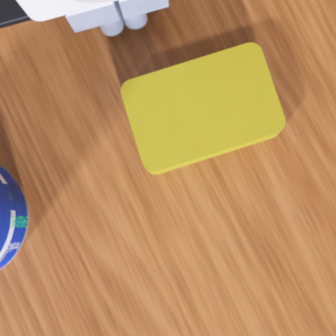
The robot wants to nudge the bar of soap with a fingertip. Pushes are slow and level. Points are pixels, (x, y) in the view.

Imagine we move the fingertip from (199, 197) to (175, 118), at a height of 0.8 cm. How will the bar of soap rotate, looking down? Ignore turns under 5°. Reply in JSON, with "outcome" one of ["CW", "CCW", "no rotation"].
{"outcome": "CW"}
